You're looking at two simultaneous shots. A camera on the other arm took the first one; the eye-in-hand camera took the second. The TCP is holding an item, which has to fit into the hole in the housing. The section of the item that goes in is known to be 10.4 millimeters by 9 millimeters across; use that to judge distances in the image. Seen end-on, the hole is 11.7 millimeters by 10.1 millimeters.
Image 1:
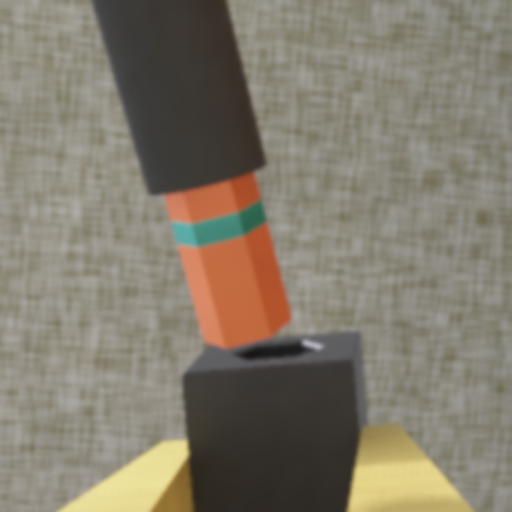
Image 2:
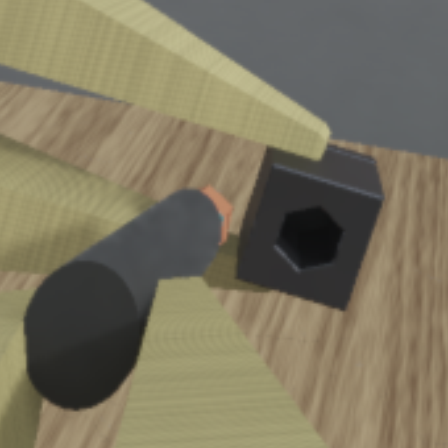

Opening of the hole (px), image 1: [276, 350]
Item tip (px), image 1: [249, 331]
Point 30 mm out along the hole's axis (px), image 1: [258, 125]
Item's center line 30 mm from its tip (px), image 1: [181, 82]
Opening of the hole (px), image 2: [309, 239]
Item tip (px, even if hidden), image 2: [203, 215]
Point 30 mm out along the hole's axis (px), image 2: [314, 308]
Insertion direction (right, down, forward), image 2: [0.02, -0.18, 0.98]
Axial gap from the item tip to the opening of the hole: 6.1 mm
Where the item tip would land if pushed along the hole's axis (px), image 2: [205, 204]
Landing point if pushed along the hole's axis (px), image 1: [253, 382]
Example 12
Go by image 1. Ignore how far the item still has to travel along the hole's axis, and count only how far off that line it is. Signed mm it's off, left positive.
3.2 mm
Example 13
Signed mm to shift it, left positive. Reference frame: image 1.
-3.2 mm
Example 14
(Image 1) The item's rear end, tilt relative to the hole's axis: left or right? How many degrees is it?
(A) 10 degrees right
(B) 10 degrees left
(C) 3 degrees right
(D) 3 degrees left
B
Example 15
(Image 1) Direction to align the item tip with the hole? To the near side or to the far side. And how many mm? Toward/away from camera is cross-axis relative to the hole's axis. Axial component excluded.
Far side, 18.4 mm
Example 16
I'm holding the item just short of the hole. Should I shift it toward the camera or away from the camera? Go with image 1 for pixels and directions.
I should shift it away from the camera.
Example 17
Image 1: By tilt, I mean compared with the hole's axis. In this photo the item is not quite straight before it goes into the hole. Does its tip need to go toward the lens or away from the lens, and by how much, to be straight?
Toward the lens, 7°
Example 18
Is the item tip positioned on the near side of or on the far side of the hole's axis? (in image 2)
Near side
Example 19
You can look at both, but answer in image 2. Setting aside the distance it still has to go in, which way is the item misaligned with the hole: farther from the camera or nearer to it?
Nearer
